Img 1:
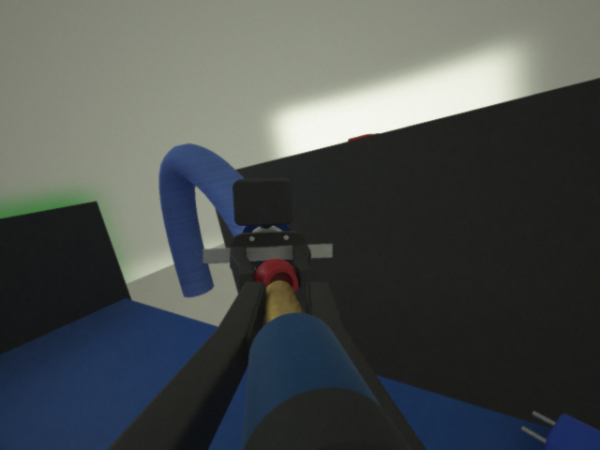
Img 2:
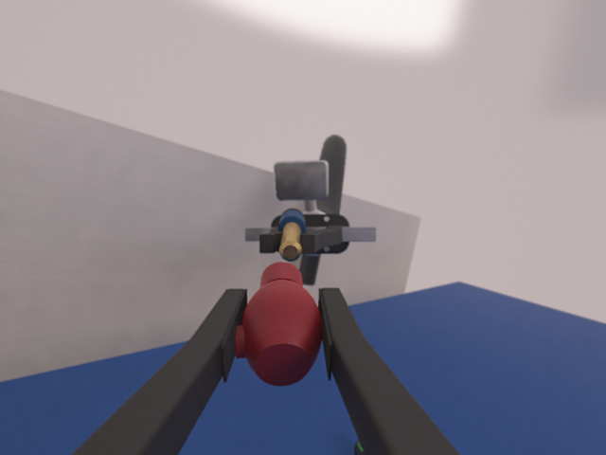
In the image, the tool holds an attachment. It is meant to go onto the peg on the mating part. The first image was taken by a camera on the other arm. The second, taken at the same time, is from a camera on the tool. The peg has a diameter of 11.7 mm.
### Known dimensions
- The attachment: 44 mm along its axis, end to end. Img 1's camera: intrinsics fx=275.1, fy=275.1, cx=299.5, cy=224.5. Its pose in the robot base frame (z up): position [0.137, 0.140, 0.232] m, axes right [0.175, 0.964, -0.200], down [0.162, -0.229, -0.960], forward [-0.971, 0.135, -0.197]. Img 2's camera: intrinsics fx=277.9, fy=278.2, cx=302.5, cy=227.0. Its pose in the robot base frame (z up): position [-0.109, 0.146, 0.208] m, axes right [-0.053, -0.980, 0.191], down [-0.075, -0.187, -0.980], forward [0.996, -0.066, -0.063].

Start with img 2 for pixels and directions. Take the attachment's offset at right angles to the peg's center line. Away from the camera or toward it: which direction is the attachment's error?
Away from the camera.

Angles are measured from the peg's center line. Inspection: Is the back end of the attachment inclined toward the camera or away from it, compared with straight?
The back end is inclined 8° away from the camera.

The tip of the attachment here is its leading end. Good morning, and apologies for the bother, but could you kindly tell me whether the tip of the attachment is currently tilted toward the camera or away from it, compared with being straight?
Toward

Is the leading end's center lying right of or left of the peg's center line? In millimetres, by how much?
3 mm left

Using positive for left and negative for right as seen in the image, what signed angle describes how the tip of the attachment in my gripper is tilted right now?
4°

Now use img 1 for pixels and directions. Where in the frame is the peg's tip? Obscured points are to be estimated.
[278, 294]

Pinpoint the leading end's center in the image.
[281, 284]

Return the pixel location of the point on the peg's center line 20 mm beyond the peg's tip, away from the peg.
[276, 282]

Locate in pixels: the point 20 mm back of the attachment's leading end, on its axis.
[277, 281]

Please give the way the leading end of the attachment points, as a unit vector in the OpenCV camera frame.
[0.19, -0.13, -0.97]

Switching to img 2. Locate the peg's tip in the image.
[290, 252]

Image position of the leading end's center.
[281, 279]

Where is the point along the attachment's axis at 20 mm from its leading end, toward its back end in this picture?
[281, 309]

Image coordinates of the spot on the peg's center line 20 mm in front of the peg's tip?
[289, 265]

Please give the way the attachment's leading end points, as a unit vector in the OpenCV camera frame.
[-0.08, -0.35, 0.93]

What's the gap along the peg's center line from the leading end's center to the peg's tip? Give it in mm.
29 mm

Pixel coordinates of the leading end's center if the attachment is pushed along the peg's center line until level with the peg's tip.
[284, 257]

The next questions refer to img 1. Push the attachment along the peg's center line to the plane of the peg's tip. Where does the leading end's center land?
[287, 300]

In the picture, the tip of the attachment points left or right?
right

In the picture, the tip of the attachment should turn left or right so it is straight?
left

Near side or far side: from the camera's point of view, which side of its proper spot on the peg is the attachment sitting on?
Far side

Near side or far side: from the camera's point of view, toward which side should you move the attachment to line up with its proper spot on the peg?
Near side
